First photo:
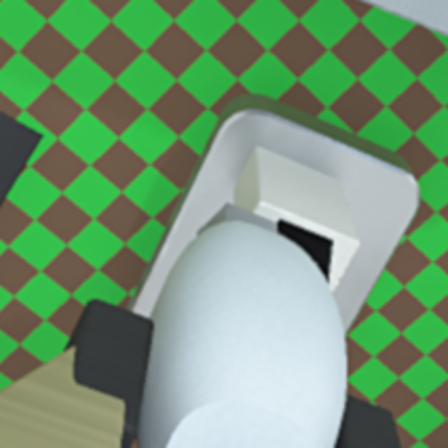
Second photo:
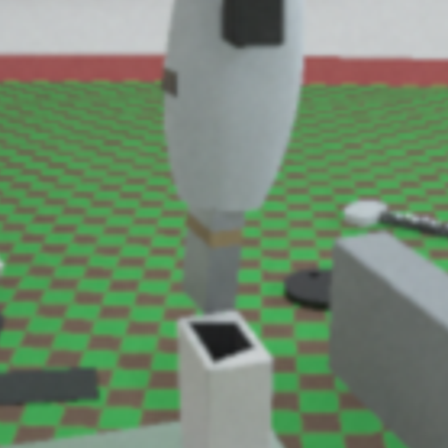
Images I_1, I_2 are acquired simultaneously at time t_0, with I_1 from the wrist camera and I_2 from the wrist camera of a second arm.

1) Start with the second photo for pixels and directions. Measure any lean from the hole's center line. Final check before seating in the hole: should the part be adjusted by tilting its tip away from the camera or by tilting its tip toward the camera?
It should be adjusted by tilting its tip 6° away from the camera.
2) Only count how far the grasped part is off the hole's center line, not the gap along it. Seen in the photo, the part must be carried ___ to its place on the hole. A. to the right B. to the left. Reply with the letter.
A
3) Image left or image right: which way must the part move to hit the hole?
Image right
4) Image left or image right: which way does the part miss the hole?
Image left
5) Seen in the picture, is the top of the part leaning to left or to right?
right
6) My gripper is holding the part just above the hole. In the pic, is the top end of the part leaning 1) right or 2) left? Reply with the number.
1
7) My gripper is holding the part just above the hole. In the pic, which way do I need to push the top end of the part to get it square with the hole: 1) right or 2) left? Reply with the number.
2
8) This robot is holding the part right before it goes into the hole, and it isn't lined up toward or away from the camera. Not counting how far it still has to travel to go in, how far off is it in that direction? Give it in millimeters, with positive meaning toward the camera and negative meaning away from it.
-12 mm
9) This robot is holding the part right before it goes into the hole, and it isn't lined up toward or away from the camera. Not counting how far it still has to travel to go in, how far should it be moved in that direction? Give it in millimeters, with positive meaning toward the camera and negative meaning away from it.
+12 mm
